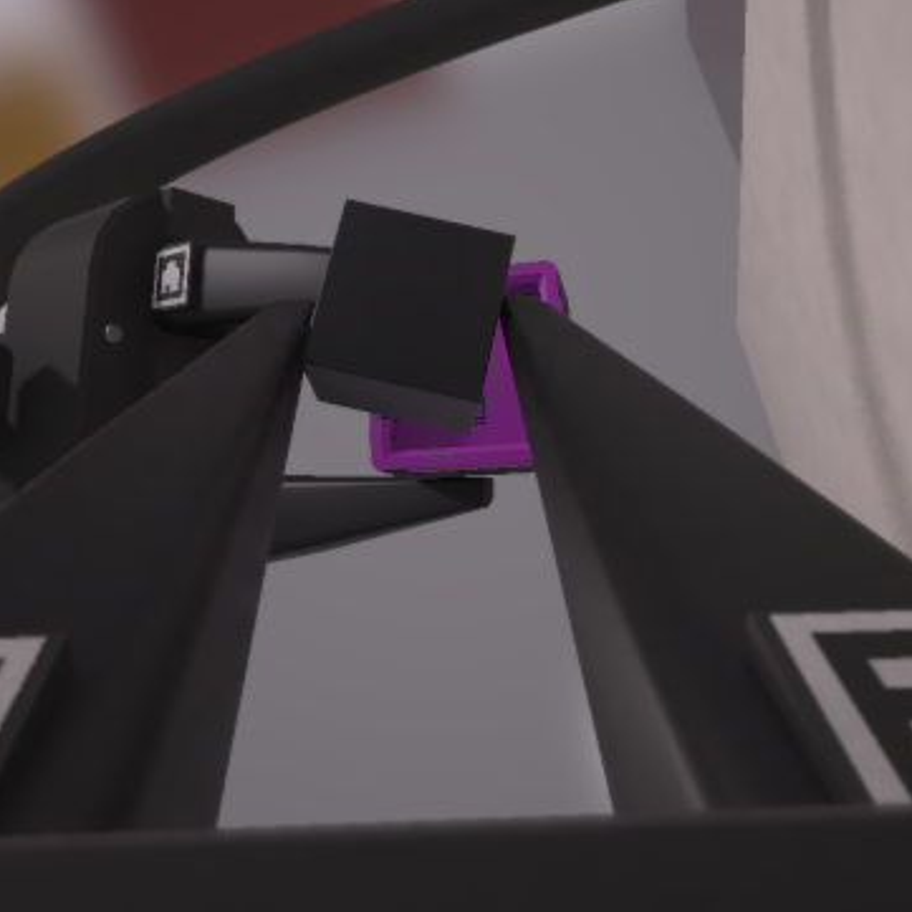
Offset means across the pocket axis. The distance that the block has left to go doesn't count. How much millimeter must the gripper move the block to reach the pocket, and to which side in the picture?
5 mm to the right

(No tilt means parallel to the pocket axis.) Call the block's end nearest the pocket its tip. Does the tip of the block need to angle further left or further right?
Further right

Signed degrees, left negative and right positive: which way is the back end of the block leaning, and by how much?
+14°

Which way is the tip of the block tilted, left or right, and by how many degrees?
Left, 14 degrees

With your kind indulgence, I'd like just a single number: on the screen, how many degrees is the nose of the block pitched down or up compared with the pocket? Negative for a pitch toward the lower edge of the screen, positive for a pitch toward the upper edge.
-4°

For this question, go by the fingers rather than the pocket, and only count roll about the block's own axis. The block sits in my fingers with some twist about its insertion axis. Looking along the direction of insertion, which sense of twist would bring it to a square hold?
Counterclockwise

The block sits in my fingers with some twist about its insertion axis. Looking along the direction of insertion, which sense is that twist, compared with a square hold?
Clockwise

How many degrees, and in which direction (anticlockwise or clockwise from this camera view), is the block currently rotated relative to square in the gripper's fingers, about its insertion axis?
14°, clockwise

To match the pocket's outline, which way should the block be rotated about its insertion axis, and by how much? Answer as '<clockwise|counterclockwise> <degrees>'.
counterclockwise 15

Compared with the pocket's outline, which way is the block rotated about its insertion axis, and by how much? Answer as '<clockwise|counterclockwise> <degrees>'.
clockwise 15
